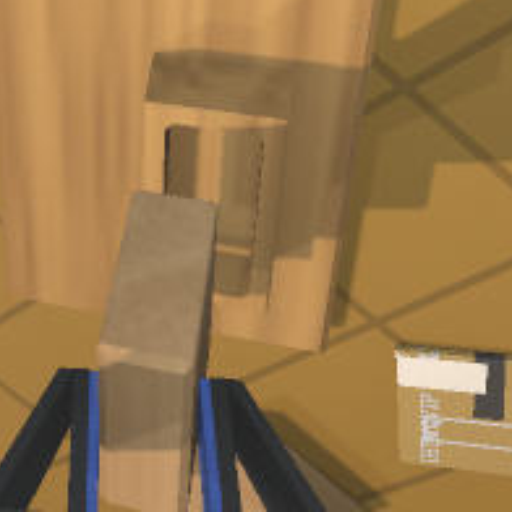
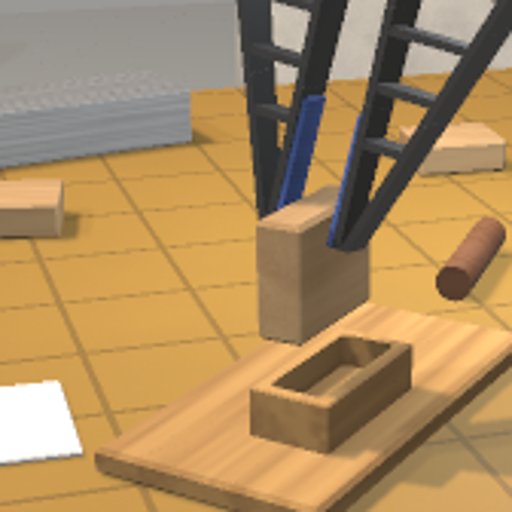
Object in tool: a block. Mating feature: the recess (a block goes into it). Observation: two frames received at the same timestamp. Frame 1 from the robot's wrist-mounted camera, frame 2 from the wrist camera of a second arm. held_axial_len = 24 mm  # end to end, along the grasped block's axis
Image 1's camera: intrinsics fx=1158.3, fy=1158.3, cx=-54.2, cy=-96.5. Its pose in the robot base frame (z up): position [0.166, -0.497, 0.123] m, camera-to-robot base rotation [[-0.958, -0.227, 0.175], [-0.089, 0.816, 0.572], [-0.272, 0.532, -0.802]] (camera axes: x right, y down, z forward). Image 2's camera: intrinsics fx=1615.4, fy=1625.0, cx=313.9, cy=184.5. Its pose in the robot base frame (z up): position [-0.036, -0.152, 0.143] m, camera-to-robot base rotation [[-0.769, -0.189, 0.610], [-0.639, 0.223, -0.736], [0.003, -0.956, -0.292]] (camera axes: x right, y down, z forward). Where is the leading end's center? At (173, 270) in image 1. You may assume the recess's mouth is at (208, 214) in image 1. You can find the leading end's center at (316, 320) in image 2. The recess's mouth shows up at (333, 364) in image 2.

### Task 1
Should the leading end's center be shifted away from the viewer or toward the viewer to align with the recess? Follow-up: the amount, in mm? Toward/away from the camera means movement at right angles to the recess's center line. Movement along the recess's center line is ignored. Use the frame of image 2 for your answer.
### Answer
Toward, 1 mm
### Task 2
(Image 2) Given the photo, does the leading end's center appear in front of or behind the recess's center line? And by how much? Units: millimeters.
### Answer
Behind, 1 mm
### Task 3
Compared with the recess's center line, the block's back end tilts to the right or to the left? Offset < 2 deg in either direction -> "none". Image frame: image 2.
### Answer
none
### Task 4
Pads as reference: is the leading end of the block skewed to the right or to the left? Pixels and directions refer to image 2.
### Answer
Right
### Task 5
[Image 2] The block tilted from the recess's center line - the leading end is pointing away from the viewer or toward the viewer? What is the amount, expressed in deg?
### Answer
Toward, 1 deg
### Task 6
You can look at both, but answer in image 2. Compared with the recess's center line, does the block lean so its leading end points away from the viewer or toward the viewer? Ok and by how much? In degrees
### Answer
Toward, 1 deg
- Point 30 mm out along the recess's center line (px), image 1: (183, 421)
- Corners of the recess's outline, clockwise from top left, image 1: (165, 122), (264, 136), (248, 299), (159, 284)
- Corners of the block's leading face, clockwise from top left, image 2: (263, 339), (330, 296), (366, 302), (301, 346)
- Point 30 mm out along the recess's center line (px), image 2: (334, 219)
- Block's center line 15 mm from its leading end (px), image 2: (314, 247)
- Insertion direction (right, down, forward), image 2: [0.00, 0.96, 0.29]
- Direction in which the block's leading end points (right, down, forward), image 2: [0.02, 0.96, 0.28]
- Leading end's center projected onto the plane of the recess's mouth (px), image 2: (316, 362)
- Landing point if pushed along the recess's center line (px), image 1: (181, 216)
